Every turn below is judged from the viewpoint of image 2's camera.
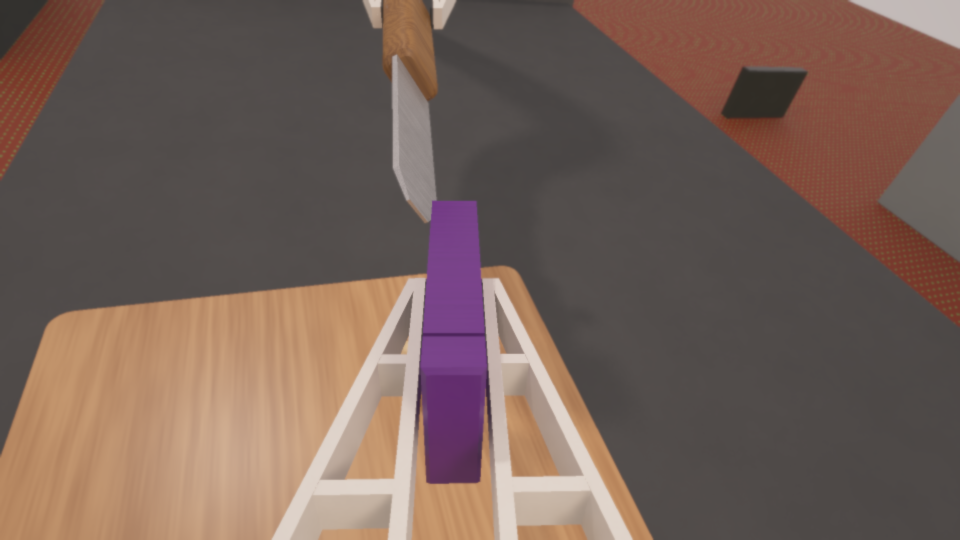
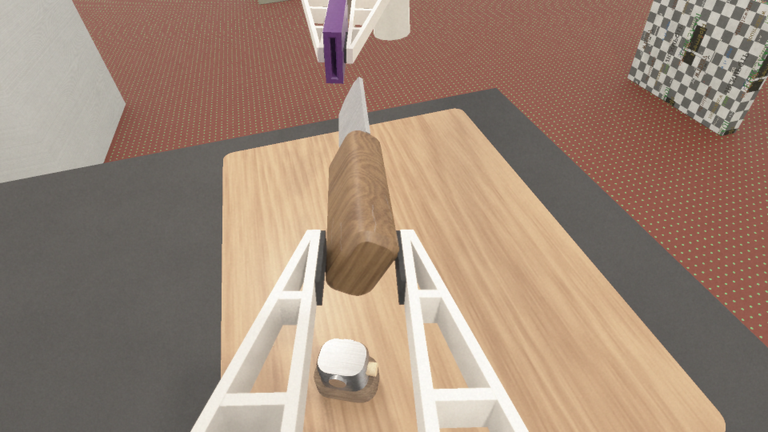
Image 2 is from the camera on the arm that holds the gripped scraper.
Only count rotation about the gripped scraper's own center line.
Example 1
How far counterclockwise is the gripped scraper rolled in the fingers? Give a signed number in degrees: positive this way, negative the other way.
-28
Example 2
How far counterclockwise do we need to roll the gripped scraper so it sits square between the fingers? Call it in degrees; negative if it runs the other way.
28
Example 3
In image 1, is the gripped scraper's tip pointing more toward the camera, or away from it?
toward
